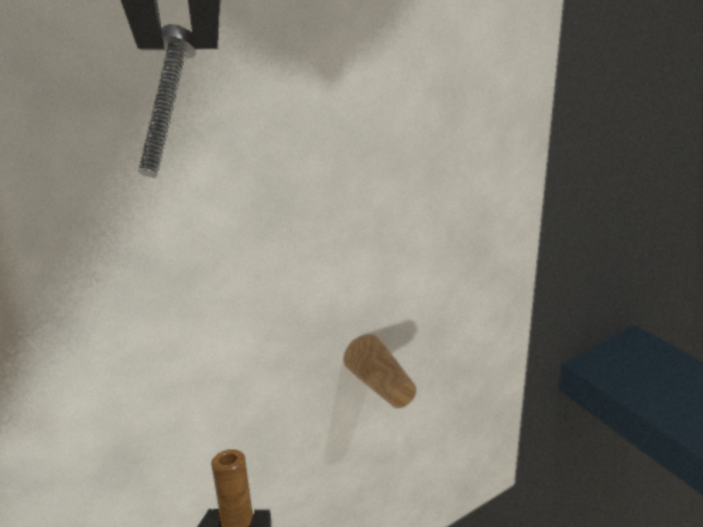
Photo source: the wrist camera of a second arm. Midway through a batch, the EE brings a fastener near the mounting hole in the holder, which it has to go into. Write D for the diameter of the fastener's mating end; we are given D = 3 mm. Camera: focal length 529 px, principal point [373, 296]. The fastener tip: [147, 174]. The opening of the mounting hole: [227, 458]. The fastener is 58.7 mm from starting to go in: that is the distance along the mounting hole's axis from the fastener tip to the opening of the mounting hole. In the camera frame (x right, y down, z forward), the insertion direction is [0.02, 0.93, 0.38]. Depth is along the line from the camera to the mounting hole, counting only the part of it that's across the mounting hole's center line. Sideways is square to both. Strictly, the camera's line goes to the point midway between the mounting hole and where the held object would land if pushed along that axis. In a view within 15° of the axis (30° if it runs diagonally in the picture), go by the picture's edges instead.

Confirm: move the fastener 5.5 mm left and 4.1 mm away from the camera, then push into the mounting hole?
Not yet. That move goes the wrong way. Swing the fastener's tail end 20° left and 28° toward the camera, pivoting on its tip. Shift the fastener 5.5 mm right and 4.1 mm away from the camera. Then push it straight in.
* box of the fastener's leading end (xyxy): [137, 169, 157, 178]
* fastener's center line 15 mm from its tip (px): [168, 86]
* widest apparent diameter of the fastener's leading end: 21 px
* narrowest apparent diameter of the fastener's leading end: 6 px
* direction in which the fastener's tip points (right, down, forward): [-0.14, 0.97, -0.19]
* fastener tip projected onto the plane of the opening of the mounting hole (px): [202, 478]
